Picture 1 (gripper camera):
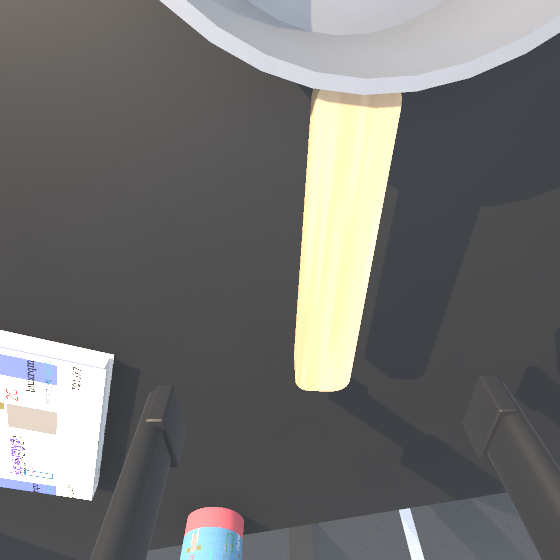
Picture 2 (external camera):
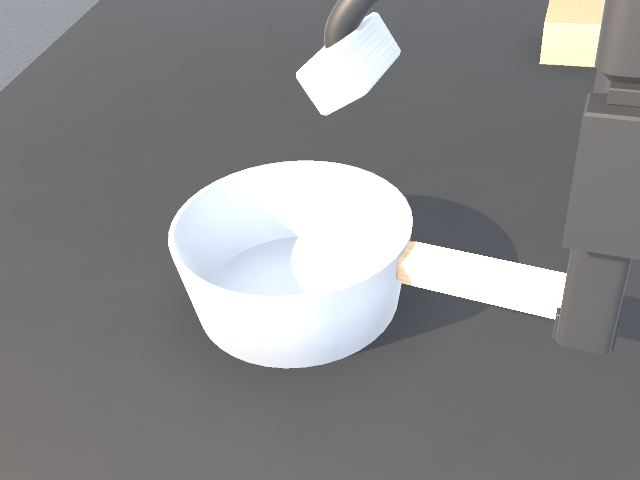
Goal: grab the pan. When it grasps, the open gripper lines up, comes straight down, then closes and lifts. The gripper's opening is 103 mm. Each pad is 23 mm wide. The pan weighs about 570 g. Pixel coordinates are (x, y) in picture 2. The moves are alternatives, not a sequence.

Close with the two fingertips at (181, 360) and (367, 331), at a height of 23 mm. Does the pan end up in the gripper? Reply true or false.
false

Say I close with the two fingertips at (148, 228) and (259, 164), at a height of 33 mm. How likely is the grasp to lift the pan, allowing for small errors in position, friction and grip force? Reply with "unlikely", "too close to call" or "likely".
unlikely
